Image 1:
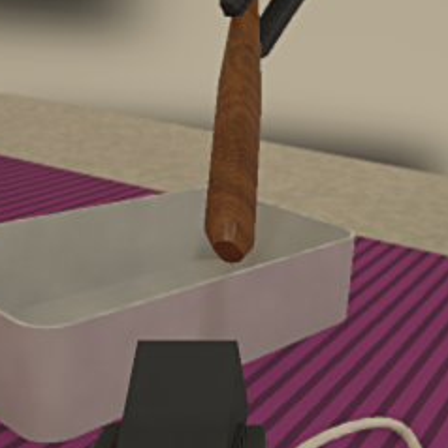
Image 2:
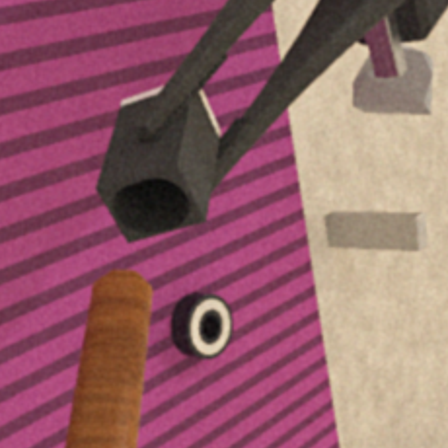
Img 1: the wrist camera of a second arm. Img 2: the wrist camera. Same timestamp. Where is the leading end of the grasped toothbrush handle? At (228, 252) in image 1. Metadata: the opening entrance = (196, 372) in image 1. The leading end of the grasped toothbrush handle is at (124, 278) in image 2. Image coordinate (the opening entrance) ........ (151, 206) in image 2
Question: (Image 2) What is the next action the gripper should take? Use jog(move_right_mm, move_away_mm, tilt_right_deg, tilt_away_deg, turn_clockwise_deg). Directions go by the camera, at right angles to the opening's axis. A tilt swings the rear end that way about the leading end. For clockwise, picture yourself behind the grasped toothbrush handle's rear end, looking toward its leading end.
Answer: jog(2.1, 2.0, -4, 1, -21)
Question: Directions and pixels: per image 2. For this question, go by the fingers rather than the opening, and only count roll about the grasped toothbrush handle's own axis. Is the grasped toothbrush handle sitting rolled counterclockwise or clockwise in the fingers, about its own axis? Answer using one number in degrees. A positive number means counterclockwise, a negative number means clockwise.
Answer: 0
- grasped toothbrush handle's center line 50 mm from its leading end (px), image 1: (241, 82)
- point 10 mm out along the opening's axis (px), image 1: (202, 326)
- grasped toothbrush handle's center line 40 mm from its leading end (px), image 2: (104, 426)
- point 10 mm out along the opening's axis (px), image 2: (145, 233)
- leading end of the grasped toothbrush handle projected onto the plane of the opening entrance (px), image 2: (144, 197)
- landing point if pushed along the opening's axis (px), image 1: (213, 373)
